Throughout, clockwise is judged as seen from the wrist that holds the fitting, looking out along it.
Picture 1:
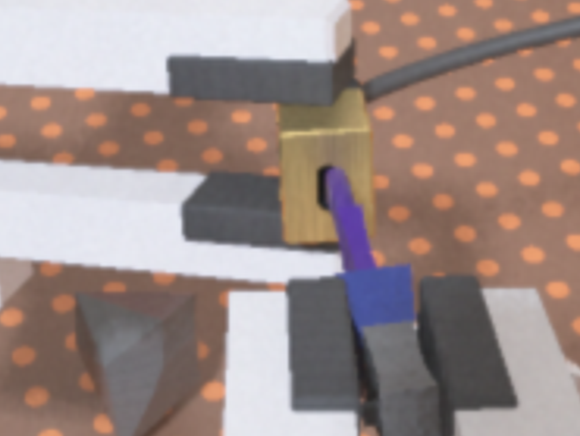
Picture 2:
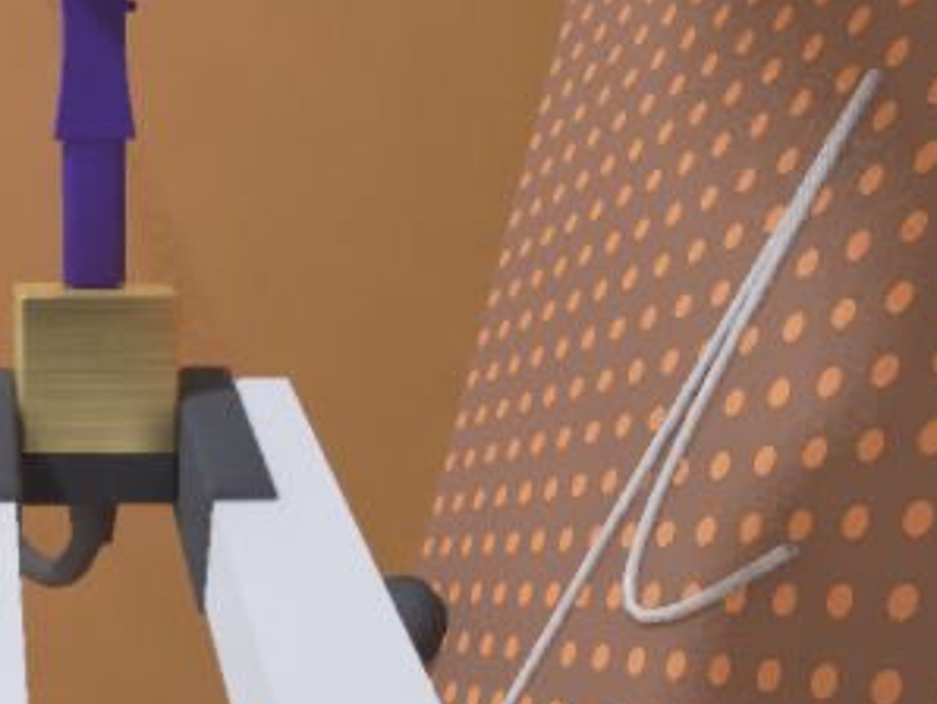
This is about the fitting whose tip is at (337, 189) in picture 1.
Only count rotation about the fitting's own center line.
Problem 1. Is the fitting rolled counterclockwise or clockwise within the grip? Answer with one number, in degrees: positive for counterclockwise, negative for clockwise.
5
